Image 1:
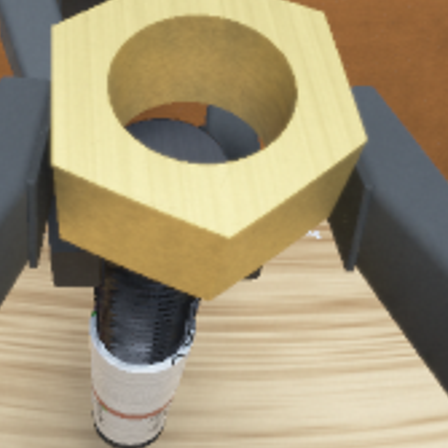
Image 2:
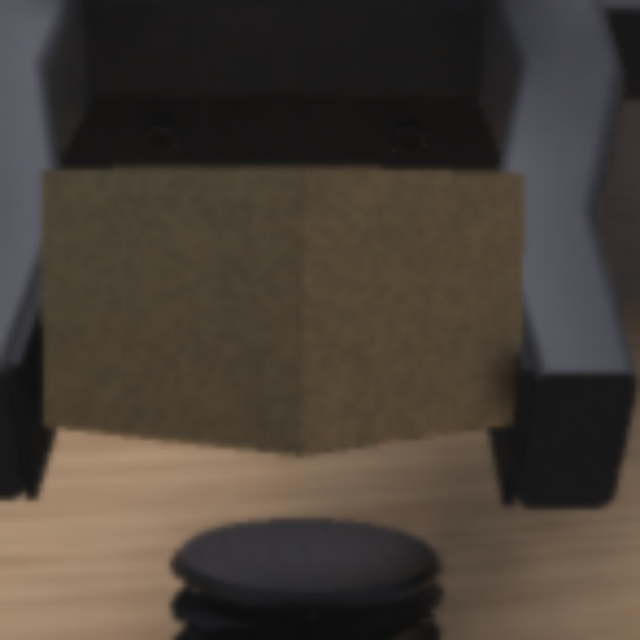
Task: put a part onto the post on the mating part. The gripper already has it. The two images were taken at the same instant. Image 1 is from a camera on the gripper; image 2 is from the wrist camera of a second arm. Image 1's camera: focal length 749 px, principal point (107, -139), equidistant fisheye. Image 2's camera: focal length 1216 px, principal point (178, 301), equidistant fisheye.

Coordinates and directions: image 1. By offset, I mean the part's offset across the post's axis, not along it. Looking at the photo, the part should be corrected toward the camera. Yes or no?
No
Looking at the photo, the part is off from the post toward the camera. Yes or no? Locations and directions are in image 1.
Yes
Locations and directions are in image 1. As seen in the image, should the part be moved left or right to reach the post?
Left
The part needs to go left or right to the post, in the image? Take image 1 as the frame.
Left
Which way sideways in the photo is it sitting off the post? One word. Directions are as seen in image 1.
right
